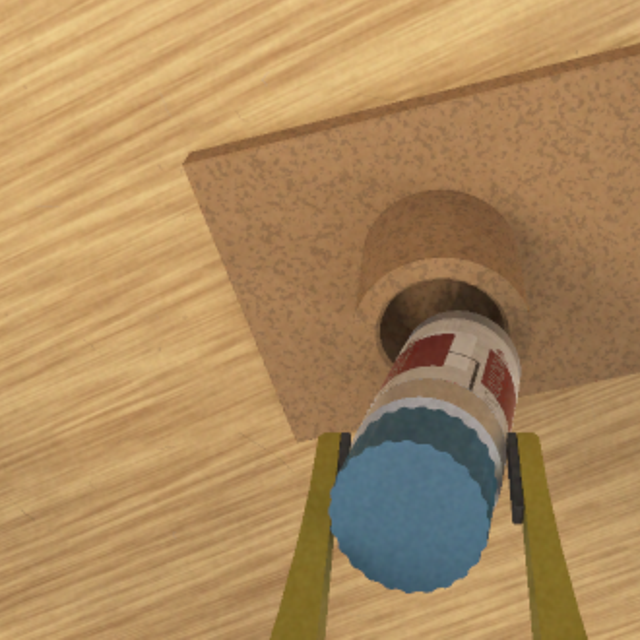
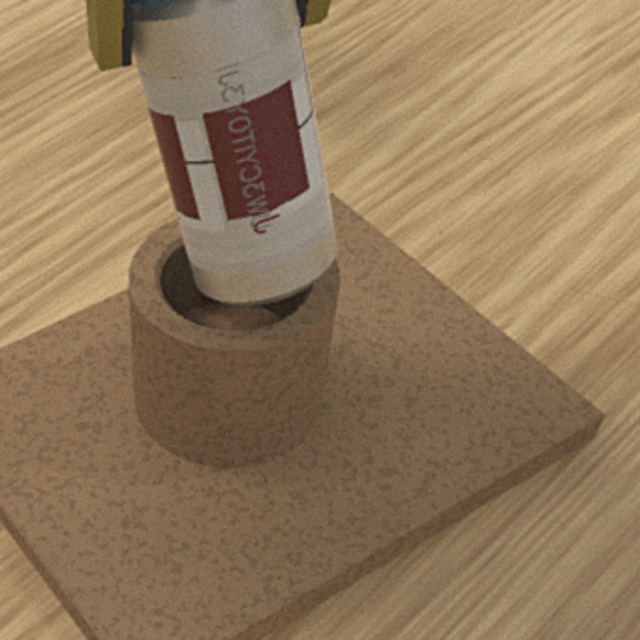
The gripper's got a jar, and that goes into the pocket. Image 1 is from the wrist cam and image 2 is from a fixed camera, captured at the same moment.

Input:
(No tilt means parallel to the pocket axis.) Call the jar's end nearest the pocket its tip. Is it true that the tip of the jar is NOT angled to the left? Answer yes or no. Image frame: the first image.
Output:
yes

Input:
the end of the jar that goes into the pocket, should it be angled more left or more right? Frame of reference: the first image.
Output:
left

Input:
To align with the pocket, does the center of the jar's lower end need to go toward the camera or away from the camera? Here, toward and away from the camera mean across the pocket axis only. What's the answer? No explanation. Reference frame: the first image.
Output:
Toward

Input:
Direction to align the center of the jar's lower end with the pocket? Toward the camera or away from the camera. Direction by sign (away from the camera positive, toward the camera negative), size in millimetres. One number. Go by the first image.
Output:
-5.2

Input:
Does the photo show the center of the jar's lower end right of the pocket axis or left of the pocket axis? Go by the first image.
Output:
Right

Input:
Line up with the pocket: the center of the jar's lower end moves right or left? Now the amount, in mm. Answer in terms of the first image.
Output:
Left, 3.8 mm

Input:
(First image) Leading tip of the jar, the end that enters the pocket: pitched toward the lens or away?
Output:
Away

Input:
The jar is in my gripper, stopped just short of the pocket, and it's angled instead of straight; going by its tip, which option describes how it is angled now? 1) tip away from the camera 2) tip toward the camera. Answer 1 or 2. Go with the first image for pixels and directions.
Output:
1
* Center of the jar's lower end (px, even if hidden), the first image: [461, 365]
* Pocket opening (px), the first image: [442, 335]
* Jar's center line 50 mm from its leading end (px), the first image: [420, 481]
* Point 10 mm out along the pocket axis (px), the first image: [442, 364]
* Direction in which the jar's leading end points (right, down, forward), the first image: [0.16, -0.15, 0.98]
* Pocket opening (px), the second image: [233, 274]
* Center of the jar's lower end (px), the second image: [267, 272]
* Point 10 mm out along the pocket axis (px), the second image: [236, 228]
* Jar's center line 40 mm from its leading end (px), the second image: [214, 33]
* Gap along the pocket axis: 3.5 mm
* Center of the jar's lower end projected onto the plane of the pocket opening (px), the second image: [265, 287]
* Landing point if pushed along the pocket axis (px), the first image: [461, 354]

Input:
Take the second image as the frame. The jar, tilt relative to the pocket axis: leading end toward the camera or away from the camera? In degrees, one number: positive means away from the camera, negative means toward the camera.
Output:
-11

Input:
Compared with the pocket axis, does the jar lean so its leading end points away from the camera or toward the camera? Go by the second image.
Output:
Toward

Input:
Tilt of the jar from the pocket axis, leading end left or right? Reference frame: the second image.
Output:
Right
